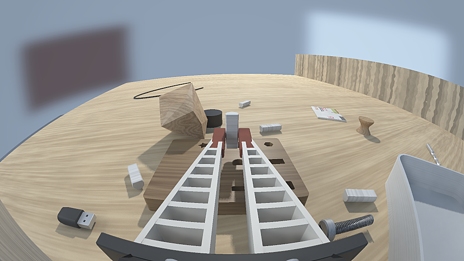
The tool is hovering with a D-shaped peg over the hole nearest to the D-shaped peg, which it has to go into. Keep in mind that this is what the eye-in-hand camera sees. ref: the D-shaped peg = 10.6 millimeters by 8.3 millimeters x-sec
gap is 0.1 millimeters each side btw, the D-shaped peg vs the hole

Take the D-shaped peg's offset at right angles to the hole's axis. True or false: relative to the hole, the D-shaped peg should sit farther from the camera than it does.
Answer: False
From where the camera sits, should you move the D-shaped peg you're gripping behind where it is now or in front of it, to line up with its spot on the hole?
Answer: In front
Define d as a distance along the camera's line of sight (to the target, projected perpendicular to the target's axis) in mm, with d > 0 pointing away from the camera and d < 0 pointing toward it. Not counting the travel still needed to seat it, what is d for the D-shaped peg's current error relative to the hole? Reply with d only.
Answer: 9
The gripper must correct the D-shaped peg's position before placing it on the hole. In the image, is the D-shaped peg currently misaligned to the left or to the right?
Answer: To the left
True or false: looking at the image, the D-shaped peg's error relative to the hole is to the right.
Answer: False
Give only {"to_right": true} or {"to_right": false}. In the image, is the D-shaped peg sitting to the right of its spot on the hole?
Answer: {"to_right": false}
